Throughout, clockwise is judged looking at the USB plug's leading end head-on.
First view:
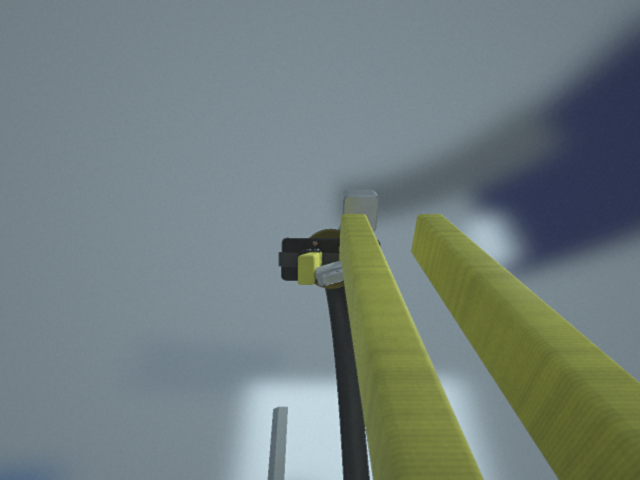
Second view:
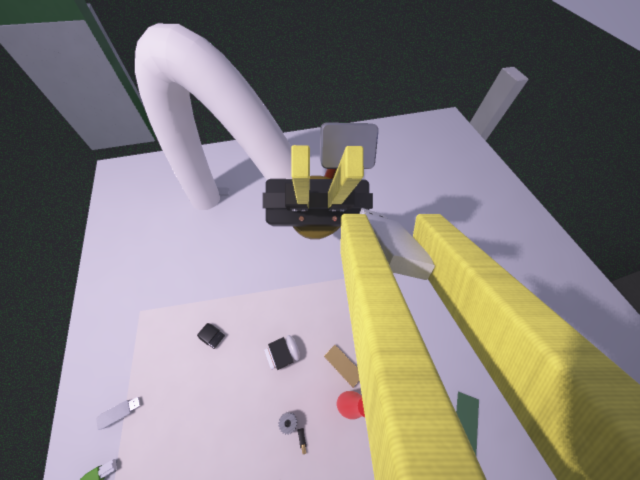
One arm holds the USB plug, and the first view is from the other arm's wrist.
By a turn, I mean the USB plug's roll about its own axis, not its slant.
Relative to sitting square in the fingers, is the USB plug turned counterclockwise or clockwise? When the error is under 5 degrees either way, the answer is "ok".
counterclockwise

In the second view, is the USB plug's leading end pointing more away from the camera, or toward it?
away
